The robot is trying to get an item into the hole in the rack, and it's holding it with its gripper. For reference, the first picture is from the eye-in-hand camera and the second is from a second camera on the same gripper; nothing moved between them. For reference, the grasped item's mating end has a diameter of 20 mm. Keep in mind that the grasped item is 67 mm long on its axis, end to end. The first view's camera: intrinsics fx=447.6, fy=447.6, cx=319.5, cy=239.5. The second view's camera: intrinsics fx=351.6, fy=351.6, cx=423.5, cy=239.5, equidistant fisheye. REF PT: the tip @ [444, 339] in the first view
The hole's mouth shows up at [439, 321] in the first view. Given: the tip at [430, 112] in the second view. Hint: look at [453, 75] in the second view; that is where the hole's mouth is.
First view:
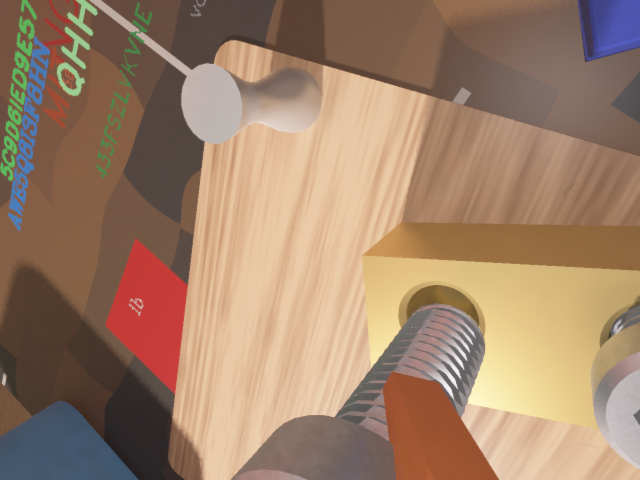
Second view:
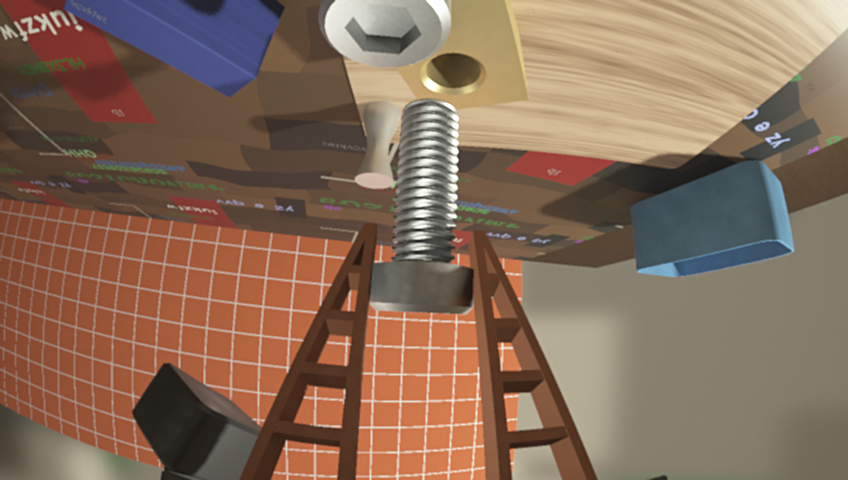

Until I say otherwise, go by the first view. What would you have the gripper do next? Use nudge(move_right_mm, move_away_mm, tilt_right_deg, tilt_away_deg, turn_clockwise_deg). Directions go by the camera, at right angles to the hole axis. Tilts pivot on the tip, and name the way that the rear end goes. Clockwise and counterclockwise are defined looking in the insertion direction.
nudge(-3.1, 8.3, 2, 0, 0)
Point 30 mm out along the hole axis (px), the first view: [411, 377]
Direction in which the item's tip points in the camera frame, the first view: [0.49, -0.27, 0.83]
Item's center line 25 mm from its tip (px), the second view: [426, 178]
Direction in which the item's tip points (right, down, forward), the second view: [0.05, -0.98, 0.21]
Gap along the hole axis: 21 mm
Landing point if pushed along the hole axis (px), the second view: [432, 68]
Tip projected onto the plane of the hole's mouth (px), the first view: [461, 303]
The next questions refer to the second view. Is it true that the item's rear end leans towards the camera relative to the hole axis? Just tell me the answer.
No
